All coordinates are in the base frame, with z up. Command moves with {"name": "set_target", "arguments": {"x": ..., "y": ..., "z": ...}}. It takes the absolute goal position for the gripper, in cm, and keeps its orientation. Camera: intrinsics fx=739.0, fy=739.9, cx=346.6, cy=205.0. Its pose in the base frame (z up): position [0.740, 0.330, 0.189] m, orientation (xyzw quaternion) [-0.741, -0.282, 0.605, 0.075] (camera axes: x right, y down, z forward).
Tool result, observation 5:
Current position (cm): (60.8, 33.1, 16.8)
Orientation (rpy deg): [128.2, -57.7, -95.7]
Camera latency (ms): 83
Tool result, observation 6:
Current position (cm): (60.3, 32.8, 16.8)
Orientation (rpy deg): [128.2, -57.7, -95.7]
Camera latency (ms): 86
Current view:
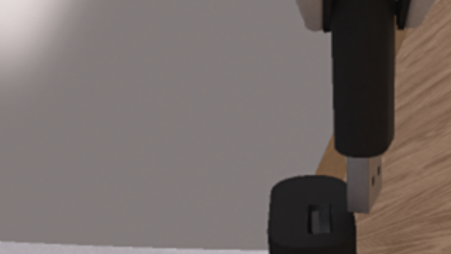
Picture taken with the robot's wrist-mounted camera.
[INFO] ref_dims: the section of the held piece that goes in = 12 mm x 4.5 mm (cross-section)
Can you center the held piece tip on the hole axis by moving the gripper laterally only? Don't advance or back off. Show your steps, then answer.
Now at (60.3, 32.8, 16.8)
Move by (0.2, -0.5, 0.8)
x: 60.3 + 0.2 = 60.5
y: 32.8 - 0.5 = 32.3
z: 16.8 + 0.8 = 17.6
Answer: {"name": "set_target", "arguments": {"x": 60.5, "y": 32.3, "z": 17.6}}
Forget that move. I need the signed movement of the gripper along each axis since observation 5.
(-0.5, -0.3, 0.0)
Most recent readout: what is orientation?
[128.2, -57.7, -95.7]
